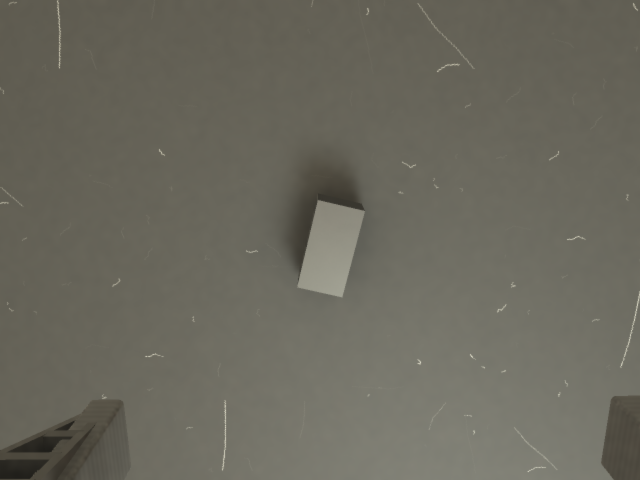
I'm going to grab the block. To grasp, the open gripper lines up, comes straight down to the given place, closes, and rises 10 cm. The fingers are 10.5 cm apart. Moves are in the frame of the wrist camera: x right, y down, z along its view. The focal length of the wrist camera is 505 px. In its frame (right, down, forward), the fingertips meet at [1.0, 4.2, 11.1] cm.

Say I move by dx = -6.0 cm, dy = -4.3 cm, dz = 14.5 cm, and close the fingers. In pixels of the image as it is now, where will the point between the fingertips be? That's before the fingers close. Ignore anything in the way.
[221, 238]

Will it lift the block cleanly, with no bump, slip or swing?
No

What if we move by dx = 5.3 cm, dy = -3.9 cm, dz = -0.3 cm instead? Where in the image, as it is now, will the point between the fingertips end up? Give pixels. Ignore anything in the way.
[616, 255]

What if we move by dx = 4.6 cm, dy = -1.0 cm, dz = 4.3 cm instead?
[503, 346]

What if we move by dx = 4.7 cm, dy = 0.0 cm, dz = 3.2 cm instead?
[519, 389]
